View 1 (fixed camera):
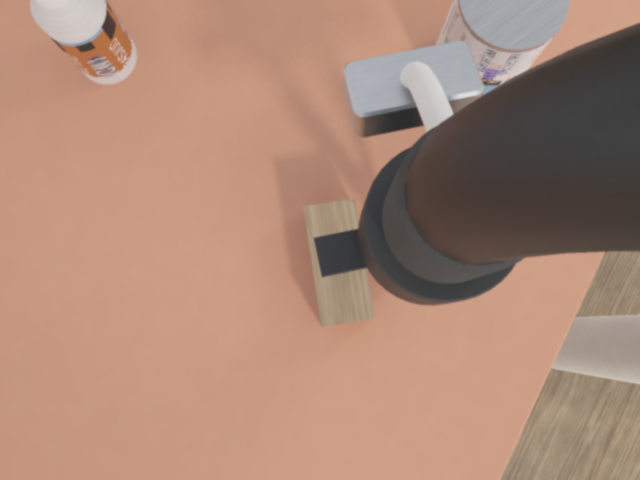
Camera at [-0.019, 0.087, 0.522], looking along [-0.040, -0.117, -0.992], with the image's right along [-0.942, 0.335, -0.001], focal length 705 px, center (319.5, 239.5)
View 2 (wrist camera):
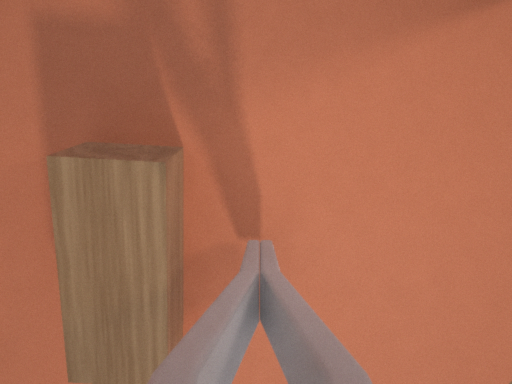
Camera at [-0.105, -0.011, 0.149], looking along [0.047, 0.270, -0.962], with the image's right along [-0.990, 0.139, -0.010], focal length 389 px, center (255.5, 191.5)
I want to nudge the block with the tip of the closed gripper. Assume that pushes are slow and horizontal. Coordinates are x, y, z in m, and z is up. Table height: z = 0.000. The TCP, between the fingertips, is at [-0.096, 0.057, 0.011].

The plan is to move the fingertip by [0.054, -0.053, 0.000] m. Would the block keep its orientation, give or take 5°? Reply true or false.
false
